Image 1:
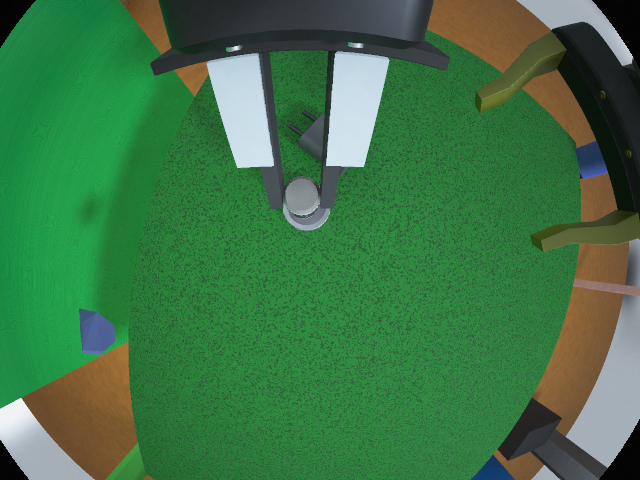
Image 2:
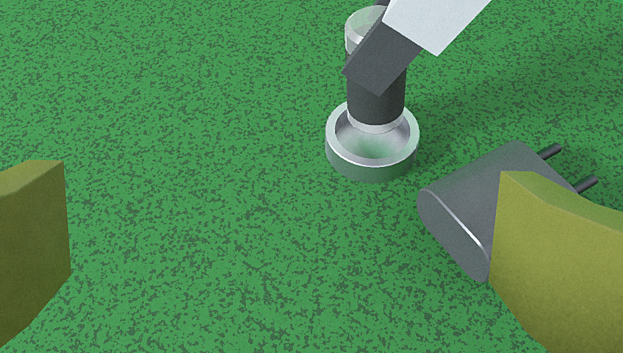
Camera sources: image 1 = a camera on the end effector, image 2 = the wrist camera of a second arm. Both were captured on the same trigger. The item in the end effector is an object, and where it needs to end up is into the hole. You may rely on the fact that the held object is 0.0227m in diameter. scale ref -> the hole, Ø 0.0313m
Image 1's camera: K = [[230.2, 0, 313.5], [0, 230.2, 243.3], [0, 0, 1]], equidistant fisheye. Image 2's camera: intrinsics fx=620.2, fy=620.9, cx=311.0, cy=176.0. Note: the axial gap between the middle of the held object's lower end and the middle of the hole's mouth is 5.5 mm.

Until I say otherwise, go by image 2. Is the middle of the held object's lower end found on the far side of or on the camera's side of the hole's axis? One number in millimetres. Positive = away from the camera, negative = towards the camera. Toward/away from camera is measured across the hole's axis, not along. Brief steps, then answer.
Leading end at (375, 116), hole at (372, 129)
Gap along the axis ≈ 5.5 mm
Pushed straight in, it lands at (374, 125)
Its miss has a component of 3.8 px away from the camera
Scale that way ≈ 1.8 px/mm
Offset = 3.8 / 1.8 = 2.1 mm
So: 2.1
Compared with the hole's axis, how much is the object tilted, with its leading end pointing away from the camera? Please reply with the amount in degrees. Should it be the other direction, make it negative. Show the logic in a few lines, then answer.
If it were straight, the object would be seen about 43° from end-on
It's seen about 43° from end-on
Its back end leans 43 - 43 = 0°
So: 0
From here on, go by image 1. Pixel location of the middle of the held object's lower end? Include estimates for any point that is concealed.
(303, 204)
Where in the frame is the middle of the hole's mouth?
(306, 205)
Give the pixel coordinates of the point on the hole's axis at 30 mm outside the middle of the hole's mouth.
(305, 198)
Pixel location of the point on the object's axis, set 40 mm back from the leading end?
(301, 196)
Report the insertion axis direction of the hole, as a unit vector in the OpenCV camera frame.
[-0.01, 0.01, 1.00]
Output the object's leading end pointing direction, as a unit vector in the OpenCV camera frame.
[-0.02, -0.05, 1.00]
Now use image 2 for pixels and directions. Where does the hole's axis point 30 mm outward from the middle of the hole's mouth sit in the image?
(377, 76)
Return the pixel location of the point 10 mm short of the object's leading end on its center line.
(375, 99)
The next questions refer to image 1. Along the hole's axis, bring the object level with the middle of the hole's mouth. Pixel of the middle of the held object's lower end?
(303, 205)
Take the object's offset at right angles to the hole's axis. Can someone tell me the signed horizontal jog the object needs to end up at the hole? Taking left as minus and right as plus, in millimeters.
+2.2 mm
